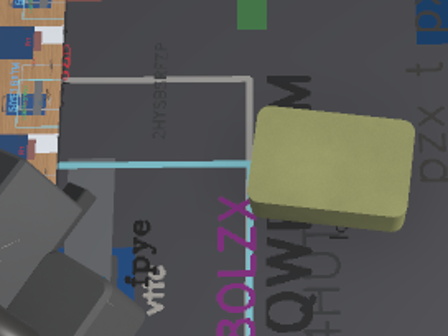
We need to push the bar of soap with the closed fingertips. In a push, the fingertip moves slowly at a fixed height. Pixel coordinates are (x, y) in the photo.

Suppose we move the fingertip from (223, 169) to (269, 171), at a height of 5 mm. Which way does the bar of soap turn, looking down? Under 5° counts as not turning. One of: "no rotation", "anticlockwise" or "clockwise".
no rotation
